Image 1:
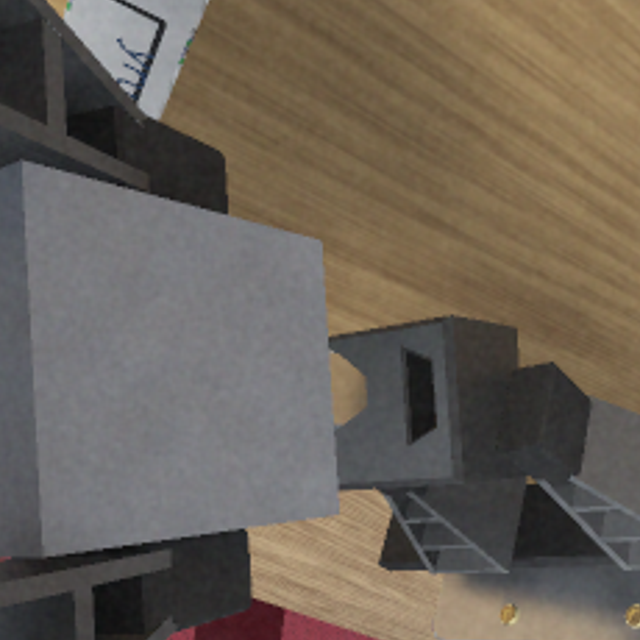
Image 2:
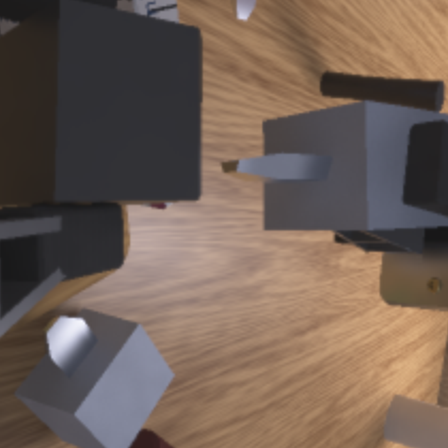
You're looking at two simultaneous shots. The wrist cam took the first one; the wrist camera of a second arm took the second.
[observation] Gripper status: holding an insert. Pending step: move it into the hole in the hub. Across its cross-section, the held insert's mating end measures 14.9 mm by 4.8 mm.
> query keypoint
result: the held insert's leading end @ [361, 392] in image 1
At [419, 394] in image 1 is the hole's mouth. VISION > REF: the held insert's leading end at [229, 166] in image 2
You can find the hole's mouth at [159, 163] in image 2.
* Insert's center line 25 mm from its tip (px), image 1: [226, 386]
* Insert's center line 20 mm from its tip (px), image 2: [310, 170]
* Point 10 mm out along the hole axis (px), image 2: [210, 165]
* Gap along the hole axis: 14.3 mm
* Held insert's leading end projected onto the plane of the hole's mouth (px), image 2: [159, 163]
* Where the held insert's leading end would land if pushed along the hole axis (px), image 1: [419, 394]
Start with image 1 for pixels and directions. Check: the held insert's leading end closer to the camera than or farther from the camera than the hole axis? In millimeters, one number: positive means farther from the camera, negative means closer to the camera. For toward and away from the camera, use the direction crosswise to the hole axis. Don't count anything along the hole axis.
0.0
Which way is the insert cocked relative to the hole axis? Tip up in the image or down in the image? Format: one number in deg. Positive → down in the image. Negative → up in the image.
0
